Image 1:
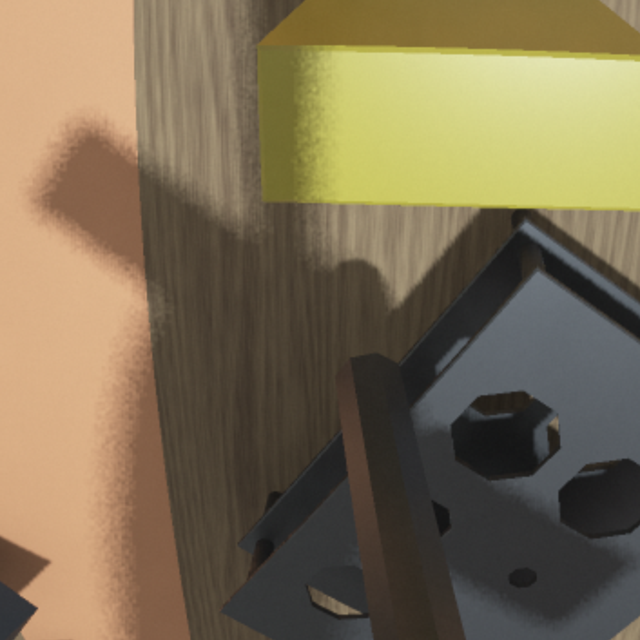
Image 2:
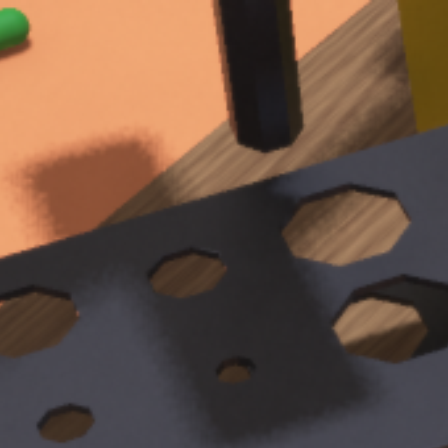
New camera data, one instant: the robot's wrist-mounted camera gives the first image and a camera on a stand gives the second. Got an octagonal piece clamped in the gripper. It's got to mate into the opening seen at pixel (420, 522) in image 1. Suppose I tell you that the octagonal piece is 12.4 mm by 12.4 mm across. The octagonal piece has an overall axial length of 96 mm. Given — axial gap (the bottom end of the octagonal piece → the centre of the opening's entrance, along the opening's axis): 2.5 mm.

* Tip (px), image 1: (368, 380)
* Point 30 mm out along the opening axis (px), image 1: (417, 623)
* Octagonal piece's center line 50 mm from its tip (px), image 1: (407, 581)
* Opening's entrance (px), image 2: (186, 271)
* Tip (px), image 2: (266, 126)
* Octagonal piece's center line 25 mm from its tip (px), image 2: (253, 20)
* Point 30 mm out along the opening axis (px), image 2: (148, 123)
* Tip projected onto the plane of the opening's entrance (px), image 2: (269, 137)
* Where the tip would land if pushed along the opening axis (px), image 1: (369, 373)

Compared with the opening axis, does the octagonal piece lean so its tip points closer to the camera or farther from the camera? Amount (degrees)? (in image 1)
Closer, 5°

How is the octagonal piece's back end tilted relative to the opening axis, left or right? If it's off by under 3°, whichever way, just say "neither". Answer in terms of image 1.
Right

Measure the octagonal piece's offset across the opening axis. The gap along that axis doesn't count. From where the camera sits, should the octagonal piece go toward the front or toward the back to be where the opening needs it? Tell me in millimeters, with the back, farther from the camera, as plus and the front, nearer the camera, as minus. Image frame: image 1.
+37.1 mm
